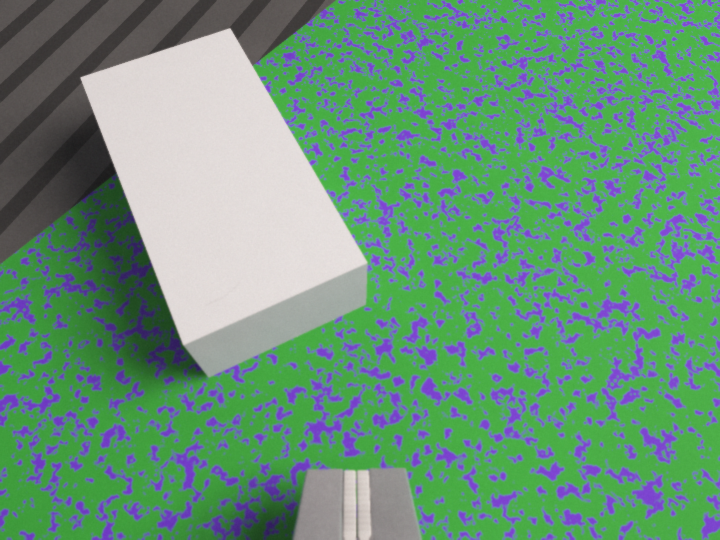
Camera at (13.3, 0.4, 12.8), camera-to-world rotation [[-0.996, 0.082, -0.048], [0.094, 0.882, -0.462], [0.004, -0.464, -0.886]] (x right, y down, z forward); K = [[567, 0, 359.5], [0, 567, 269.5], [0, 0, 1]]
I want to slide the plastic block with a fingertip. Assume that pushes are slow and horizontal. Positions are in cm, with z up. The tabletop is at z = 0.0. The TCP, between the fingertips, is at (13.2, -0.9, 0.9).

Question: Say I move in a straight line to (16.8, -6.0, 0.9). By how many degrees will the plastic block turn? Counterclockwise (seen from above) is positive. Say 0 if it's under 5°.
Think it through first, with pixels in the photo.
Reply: The push goes from (356, 492) to (186, 277).
In the photo, it goes mostly up.
The center of mass is at (220, 188). Projected to the push's height, it's at (221, 192).
The push's line passes left of the center of mass.
Pushing up, left of the center of mass, turns it clockwise.
Answer: -21

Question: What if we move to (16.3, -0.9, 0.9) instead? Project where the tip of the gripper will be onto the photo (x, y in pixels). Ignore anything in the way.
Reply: (198, 508)
